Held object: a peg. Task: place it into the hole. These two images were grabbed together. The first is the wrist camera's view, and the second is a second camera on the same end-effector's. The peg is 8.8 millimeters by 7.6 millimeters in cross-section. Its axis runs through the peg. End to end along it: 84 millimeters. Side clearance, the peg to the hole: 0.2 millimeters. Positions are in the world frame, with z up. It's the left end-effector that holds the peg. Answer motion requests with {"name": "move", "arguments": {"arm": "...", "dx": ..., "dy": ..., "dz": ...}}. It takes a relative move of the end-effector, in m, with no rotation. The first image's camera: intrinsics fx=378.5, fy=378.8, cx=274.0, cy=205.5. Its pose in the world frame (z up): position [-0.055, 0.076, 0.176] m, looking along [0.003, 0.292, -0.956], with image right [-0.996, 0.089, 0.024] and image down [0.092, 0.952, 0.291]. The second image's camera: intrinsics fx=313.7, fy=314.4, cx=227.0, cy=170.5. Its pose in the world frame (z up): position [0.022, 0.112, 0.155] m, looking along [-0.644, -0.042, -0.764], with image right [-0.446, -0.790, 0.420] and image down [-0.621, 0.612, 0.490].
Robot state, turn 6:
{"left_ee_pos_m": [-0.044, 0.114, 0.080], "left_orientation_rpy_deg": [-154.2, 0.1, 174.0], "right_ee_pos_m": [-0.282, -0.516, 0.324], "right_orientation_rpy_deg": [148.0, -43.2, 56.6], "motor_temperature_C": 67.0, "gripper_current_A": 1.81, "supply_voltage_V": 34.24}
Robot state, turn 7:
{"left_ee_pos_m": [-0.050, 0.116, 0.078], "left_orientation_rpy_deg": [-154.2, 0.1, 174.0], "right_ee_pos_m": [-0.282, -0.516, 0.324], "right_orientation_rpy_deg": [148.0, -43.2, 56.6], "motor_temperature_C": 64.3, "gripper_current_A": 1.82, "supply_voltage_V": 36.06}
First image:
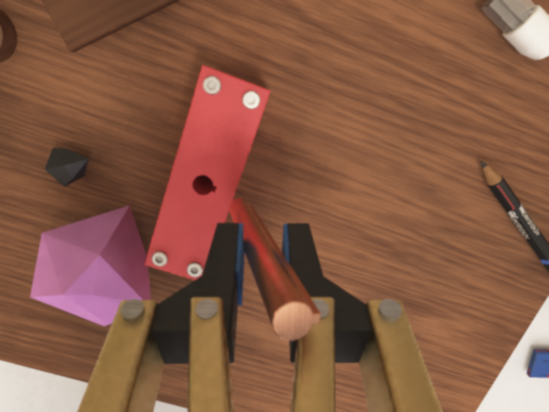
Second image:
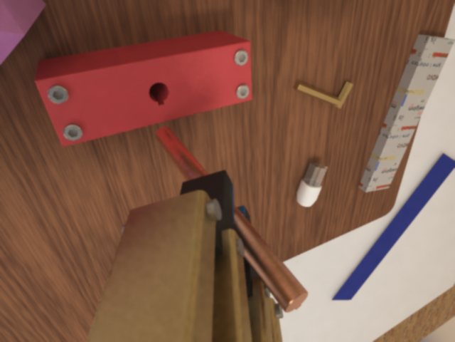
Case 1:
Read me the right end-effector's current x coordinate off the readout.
-0.282 m

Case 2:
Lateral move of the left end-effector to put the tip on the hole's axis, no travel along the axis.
{"name": "move", "arguments": {"arm": "left", "dx": 0.013, "dy": -0.009, "dz": 0.000}}

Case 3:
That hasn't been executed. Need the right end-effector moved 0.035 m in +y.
{"name": "move", "arguments": {"arm": "right", "dx": 0.000, "dy": 0.035, "dz": 0.000}}

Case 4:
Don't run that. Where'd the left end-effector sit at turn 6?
[-0.044, 0.114, 0.080]
